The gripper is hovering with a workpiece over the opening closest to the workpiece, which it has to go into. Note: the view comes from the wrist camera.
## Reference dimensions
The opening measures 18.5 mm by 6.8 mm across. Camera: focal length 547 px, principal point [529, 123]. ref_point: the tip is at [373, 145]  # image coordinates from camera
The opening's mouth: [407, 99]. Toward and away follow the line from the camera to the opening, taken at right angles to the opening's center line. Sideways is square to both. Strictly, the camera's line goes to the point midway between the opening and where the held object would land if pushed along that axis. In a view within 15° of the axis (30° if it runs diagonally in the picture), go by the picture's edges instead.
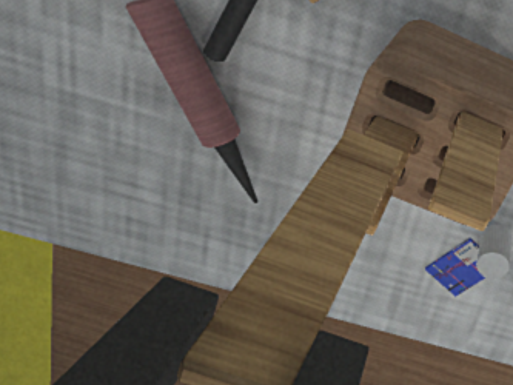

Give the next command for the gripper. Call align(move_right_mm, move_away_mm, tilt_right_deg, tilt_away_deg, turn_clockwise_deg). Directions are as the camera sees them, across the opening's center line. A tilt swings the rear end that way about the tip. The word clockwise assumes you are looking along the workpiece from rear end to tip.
align(1.9, 1.7, 0, 0, 0)
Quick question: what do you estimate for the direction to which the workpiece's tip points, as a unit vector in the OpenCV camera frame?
[0.03, -0.44, 0.90]
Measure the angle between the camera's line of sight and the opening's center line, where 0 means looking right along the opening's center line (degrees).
28
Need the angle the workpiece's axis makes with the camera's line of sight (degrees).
33
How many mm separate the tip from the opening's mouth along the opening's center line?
38.3 mm
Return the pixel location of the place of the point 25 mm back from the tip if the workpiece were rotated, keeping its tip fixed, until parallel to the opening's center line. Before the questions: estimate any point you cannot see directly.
[345, 194]
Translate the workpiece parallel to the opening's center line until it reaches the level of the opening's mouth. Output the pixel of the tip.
[404, 92]
